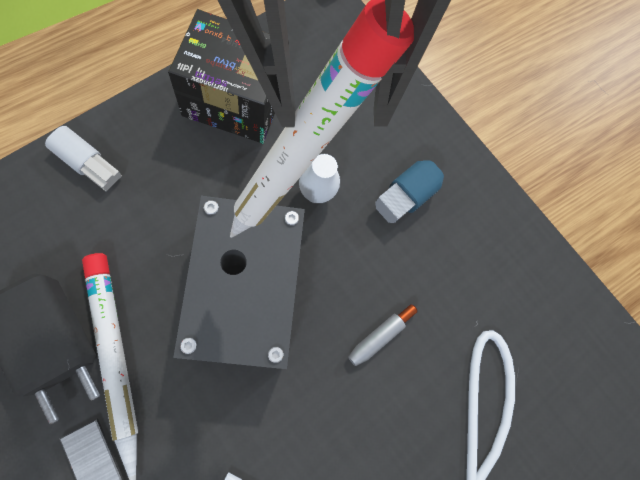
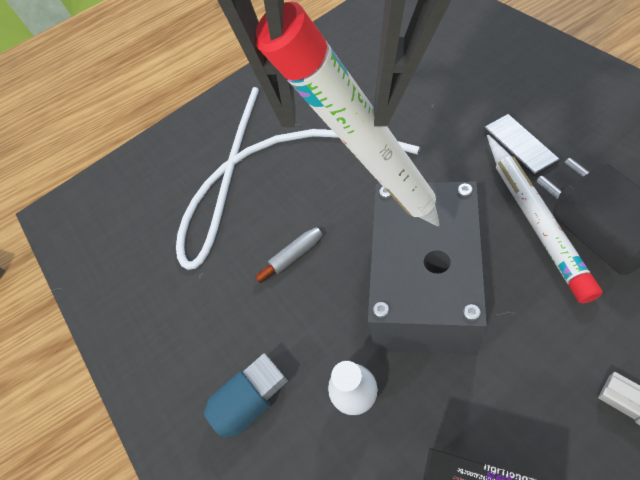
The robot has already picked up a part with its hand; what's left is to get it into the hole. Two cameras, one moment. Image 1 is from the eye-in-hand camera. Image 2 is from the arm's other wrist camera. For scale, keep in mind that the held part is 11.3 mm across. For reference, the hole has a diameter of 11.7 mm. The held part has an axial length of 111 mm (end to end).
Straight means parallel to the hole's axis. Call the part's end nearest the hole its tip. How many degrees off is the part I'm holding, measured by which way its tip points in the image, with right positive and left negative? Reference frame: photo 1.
-18°

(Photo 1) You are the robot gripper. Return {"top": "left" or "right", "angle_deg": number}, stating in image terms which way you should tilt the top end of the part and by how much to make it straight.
{"top": "left", "angle_deg": 18}

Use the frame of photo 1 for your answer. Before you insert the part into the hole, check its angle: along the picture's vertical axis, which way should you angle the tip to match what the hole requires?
Up

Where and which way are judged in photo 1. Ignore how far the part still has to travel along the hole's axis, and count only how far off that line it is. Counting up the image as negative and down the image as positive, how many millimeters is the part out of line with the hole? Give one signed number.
-2.9 mm

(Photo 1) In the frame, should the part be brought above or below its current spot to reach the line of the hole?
Below
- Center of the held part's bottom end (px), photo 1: (231, 236)
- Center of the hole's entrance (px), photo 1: (233, 262)
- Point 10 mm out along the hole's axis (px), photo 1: (232, 257)
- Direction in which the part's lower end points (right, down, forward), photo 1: [-0.43, 0.36, 0.83]
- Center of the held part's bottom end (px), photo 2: (438, 224)
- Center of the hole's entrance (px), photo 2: (437, 261)
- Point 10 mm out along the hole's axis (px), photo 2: (437, 250)
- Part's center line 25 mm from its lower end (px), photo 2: (417, 199)
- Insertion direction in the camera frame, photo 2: [0.18, 0.51, 0.84]
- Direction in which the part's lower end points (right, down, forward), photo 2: [0.48, 0.32, 0.82]
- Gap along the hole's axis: 35.2 mm
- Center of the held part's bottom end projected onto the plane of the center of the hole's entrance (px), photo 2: (436, 267)
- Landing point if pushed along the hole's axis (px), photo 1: (235, 256)

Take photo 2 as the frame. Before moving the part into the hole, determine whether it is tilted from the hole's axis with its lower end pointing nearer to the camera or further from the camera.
Further

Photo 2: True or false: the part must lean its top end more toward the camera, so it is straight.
False

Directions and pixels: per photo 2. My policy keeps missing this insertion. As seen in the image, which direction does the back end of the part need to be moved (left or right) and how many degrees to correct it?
Right, 17 degrees

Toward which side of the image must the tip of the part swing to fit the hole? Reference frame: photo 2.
Left
